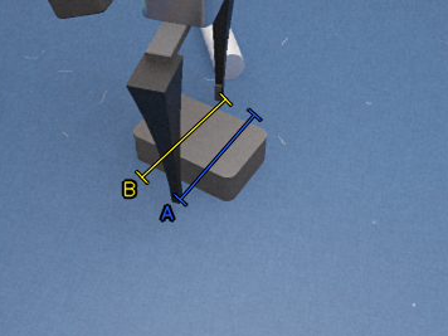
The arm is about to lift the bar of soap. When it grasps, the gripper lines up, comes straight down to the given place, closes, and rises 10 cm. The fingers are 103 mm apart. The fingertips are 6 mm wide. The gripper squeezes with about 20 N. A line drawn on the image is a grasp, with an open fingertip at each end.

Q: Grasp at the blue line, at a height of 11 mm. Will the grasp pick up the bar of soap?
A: Yes.
